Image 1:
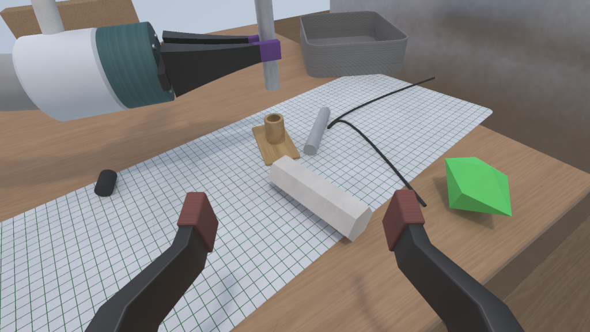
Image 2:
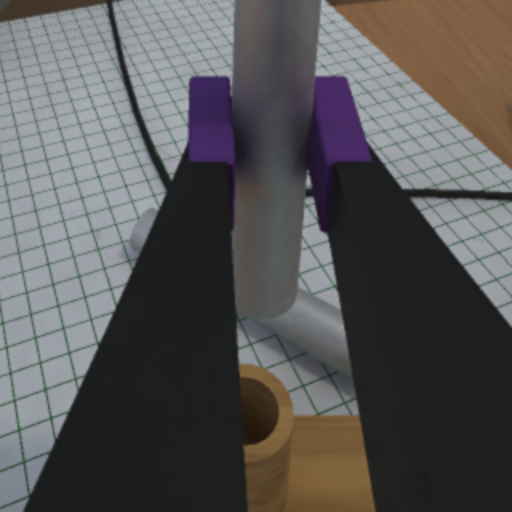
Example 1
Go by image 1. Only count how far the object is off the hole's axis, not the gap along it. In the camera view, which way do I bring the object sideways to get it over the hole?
To the left

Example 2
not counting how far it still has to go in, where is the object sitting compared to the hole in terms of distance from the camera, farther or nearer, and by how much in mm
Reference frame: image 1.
nearer, 2 mm

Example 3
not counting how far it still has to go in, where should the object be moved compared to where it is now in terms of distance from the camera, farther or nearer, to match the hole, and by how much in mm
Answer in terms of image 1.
farther, 2 mm
